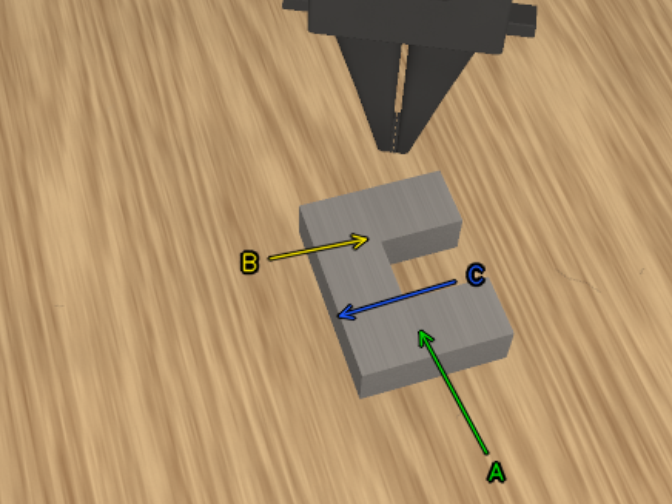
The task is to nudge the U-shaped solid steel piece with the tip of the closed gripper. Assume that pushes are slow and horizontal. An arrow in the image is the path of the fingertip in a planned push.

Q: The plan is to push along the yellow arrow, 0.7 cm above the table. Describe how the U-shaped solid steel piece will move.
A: It slides, and turns clockwise by about 30° (seen from above).
